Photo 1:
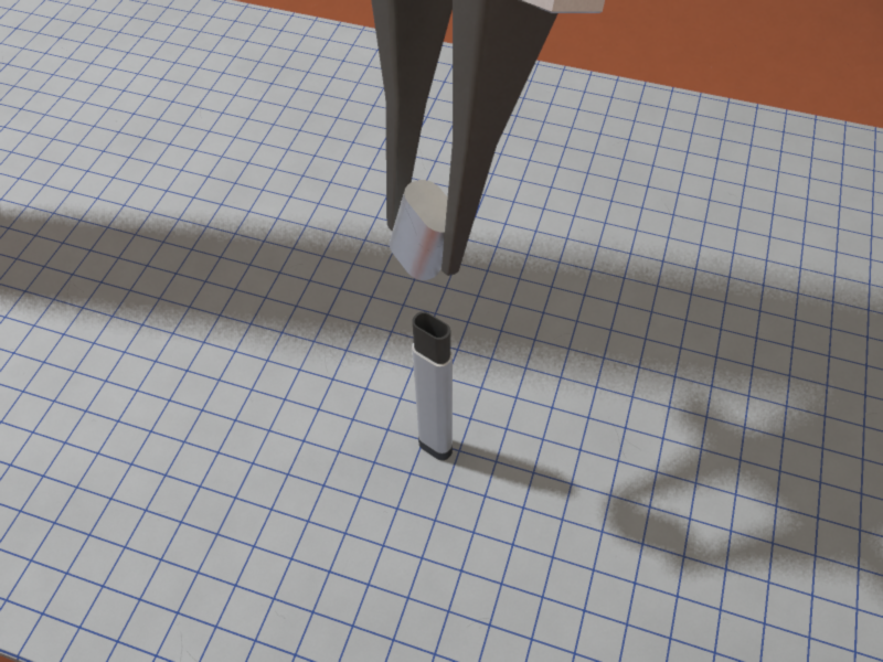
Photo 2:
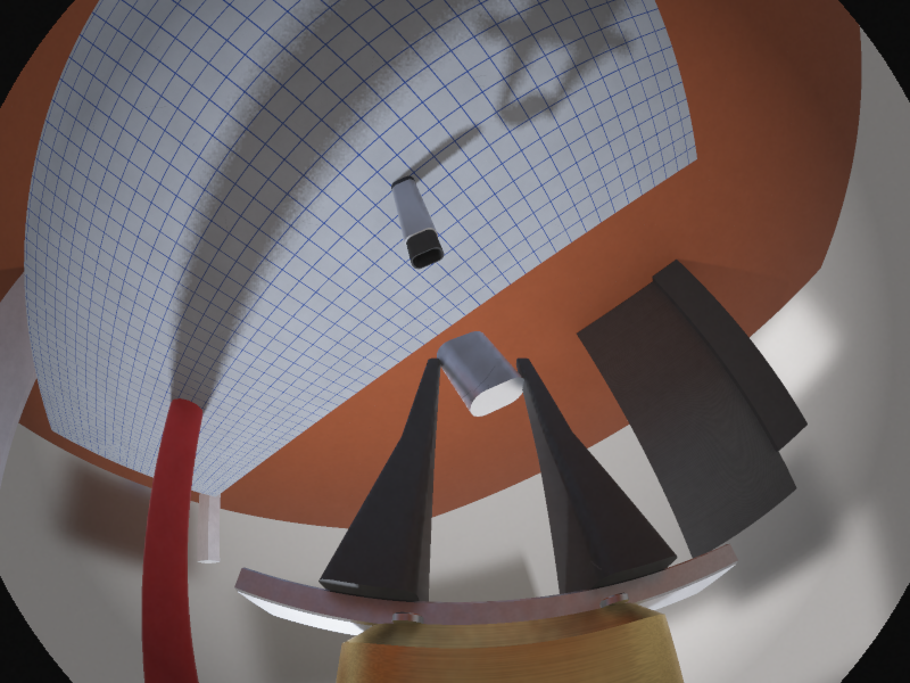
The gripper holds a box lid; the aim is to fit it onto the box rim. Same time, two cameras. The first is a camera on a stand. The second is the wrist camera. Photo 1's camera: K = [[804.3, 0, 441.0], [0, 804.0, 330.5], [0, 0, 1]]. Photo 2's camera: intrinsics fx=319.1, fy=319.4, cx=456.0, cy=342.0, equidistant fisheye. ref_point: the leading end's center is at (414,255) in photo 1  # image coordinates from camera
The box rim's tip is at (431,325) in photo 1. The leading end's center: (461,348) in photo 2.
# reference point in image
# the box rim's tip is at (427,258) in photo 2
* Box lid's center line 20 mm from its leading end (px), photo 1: (425,224)
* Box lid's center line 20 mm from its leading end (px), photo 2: (484,378)
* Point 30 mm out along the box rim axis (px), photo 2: (438,291)
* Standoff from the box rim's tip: 59 mm
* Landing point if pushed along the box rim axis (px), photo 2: (434,270)
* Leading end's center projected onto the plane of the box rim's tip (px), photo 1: (419,340)
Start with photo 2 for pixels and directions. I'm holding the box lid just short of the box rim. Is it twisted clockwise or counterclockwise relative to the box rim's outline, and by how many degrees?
Clockwise, 17 degrees.
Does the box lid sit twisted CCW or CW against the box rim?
It sits twisted 17° CW.
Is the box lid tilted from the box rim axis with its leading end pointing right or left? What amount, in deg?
13° left
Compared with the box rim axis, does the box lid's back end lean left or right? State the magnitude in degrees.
13° right
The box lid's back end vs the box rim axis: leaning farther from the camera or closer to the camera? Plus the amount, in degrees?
6° closer
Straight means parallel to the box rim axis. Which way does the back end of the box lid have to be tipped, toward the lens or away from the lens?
Away from the lens
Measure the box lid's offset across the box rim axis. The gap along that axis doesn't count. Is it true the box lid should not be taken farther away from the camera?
Yes
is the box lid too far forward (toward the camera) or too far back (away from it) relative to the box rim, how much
too far back, 10 mm
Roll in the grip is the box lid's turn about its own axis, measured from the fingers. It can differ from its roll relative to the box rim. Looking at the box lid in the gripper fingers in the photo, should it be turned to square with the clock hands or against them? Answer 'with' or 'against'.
with
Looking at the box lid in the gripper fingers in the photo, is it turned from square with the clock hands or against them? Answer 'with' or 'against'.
against
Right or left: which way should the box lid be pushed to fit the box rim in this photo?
It should be pushed to the left.
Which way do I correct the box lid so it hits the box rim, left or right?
left
